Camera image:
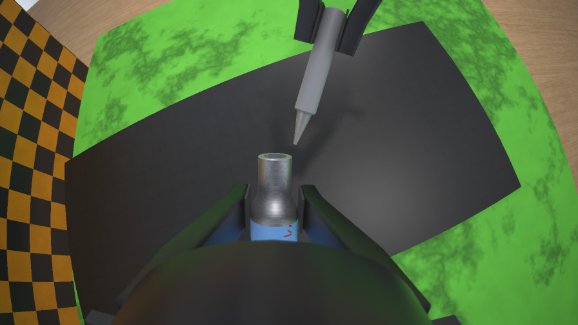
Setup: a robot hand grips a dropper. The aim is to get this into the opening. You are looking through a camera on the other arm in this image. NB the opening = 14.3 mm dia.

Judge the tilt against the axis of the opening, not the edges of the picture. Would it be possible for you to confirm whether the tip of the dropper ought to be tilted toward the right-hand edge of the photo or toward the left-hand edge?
It ought to be tilted toward the right-hand edge.
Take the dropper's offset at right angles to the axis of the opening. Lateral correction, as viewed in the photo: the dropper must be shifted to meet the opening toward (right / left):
Left
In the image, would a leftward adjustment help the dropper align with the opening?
Yes
